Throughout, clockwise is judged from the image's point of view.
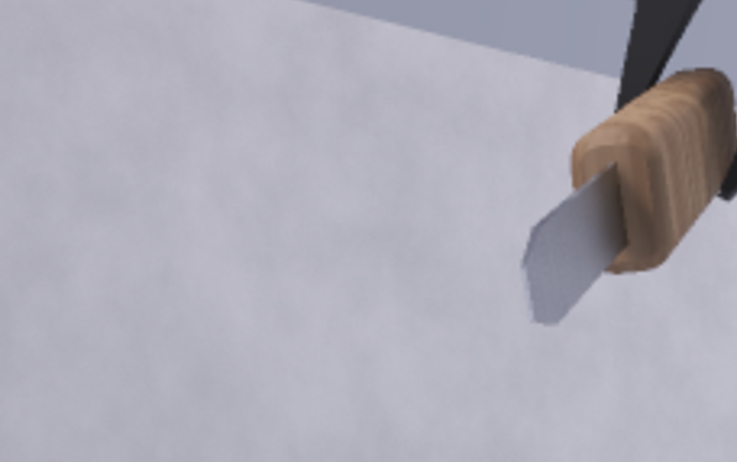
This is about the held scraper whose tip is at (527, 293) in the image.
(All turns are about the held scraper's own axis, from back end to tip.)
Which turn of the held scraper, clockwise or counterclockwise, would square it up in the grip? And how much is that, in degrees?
31 deg clockwise
